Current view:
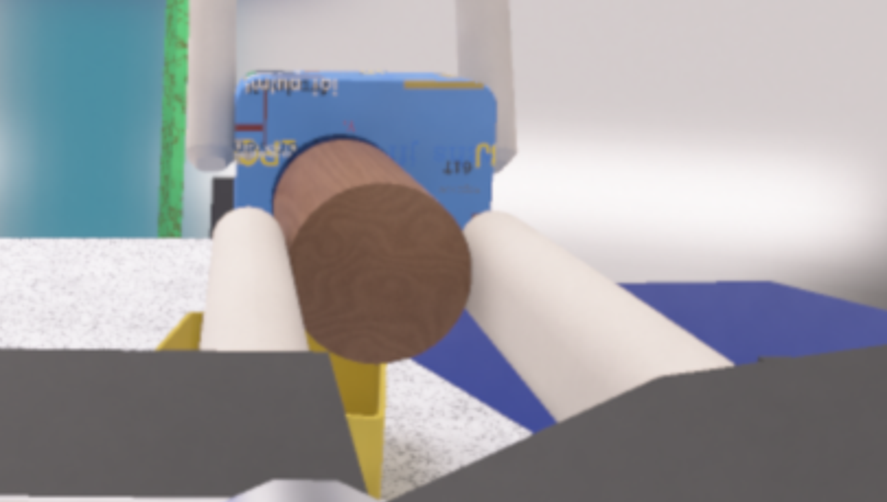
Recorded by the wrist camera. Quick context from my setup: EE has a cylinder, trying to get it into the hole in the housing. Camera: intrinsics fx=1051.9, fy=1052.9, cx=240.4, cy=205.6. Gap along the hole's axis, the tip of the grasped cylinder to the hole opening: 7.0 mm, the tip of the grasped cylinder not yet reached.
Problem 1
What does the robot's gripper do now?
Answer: It's lined up and straight, so push it straight in.
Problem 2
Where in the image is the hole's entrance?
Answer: x=338, y=201
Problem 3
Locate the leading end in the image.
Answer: x=342, y=209
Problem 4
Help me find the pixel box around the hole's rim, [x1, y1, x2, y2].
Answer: [271, 134, 406, 267]
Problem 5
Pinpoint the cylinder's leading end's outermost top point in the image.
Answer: x=344, y=140
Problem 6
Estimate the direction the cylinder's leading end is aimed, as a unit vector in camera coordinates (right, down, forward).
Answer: [0.00, -0.18, 0.98]
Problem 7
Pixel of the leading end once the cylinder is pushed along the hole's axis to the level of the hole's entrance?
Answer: x=338, y=202
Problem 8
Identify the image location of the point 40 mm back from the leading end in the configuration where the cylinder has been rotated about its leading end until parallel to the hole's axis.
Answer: x=373, y=263
